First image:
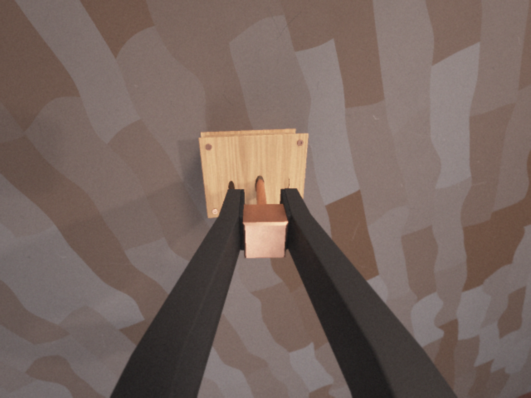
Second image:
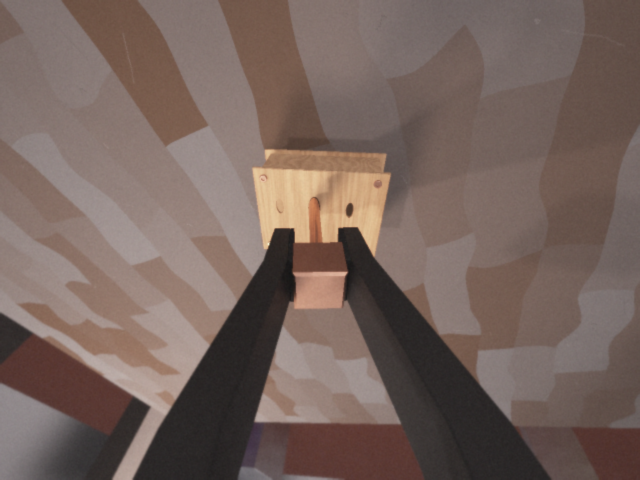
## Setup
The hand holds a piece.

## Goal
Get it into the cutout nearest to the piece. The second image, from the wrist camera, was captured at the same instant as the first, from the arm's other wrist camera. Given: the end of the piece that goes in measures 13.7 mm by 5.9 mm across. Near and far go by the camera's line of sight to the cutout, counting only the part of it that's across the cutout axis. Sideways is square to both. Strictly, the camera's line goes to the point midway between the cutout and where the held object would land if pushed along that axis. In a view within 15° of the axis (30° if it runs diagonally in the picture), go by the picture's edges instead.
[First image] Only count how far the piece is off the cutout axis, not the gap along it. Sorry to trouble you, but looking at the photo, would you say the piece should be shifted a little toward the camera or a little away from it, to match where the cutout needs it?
toward

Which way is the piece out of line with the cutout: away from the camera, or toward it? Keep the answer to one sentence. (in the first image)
It is out of line away from the camera.

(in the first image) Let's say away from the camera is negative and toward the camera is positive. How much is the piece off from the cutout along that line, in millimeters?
-1.1 mm

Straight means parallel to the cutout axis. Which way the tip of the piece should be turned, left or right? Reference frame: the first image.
It should be turned to the left.
